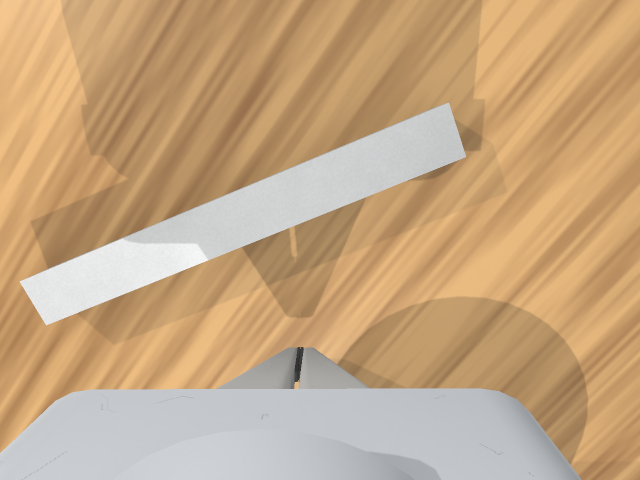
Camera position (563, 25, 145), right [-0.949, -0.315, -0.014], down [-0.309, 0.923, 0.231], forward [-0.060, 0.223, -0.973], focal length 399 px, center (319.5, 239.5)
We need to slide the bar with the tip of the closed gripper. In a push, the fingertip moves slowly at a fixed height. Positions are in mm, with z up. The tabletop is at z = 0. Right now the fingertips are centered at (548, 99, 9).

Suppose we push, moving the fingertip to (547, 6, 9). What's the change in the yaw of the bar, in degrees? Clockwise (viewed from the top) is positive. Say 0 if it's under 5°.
-17

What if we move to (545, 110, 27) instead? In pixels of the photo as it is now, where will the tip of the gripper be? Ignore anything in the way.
(295, 406)
